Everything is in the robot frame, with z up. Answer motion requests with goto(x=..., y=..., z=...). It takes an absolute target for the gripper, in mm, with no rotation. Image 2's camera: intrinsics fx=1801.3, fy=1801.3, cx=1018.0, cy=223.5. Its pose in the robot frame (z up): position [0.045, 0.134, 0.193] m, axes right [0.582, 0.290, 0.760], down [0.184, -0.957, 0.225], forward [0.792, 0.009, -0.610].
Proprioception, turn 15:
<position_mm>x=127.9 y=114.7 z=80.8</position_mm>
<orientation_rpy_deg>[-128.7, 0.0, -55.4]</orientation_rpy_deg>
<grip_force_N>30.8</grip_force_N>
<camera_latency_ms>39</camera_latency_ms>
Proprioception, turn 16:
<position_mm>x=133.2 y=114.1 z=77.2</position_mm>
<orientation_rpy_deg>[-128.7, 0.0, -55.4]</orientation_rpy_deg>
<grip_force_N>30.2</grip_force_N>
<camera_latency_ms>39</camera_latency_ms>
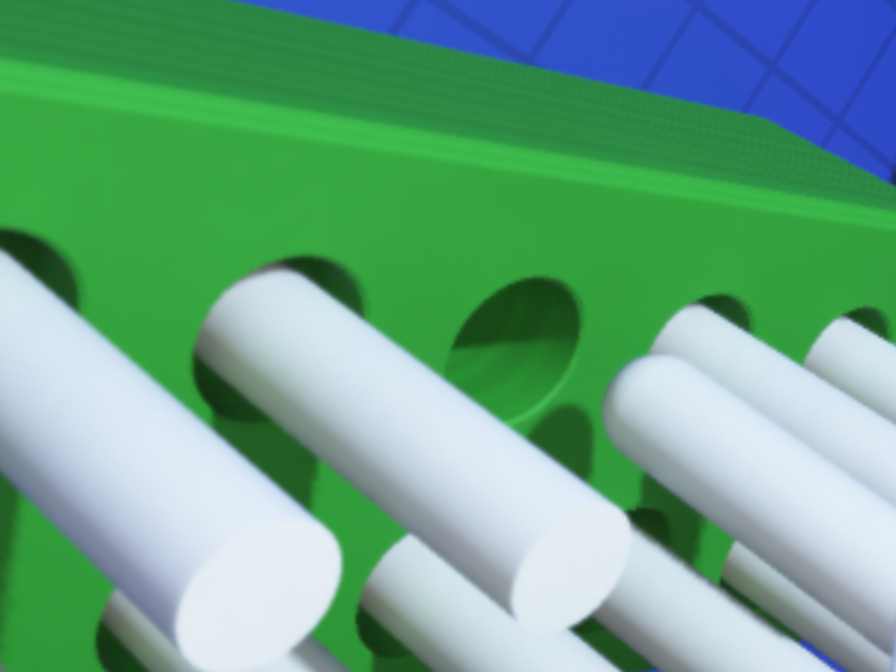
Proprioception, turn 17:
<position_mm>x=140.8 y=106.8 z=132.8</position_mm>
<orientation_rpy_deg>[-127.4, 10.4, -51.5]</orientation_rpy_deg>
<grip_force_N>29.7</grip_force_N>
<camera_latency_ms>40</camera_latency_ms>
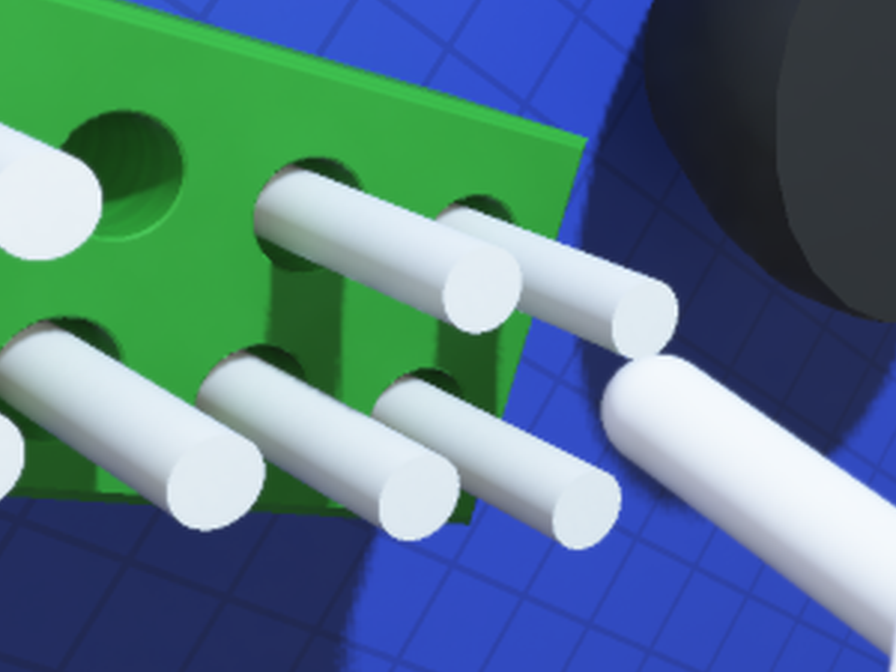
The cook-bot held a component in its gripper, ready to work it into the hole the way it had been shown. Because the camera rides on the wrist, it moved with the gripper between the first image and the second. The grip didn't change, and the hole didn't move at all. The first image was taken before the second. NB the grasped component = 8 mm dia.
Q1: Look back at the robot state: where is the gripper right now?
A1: x=140.8 y=106.8 z=132.8
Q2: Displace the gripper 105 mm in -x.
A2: goto(x=35.8, y=106.8, z=132.8)
